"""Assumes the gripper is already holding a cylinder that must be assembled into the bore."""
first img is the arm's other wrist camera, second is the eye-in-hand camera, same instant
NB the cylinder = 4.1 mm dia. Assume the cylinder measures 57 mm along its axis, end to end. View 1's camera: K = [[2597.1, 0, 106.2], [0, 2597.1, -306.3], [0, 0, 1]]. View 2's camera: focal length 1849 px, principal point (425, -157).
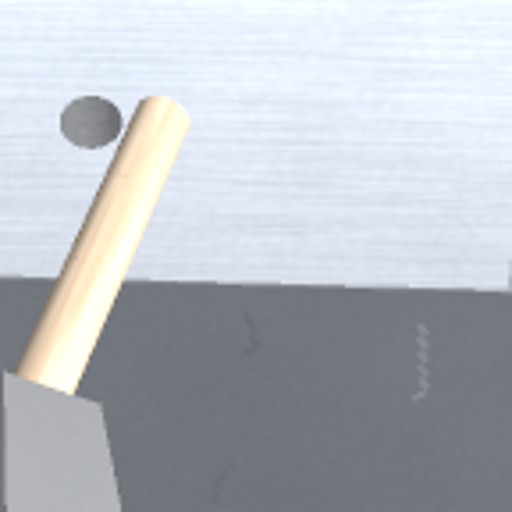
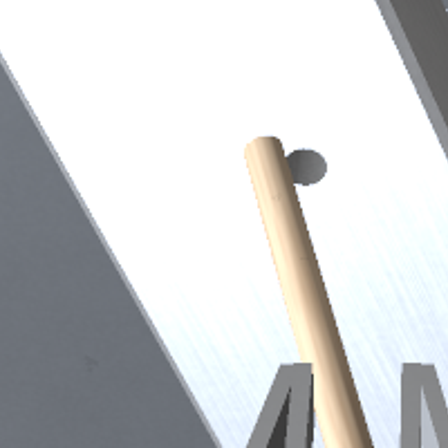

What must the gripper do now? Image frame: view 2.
Swing the cylinder's back end 17.7° left and 11.4° to the near side, pivoting on its tip. Move the cylinder 4.5 mm right and 3.3 mm to the far side. Then push it straight in.
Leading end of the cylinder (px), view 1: (162, 117)
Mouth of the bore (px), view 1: (91, 122)
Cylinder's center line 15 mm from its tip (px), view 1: (95, 266)
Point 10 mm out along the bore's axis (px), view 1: (90, 204)
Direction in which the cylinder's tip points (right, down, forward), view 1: [0.32, -0.54, 0.78]
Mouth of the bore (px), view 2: (305, 167)
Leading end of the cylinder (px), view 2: (262, 149)
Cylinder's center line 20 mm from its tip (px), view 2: (308, 304)
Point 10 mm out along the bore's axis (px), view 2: (299, 225)
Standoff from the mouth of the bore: 2.5 mm
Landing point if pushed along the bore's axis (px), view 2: (264, 135)
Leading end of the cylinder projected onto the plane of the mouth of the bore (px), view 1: (161, 97)

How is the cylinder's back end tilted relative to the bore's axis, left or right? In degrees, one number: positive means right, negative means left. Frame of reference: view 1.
-18.6

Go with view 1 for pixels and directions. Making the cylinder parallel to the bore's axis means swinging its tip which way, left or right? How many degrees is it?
18.6° left
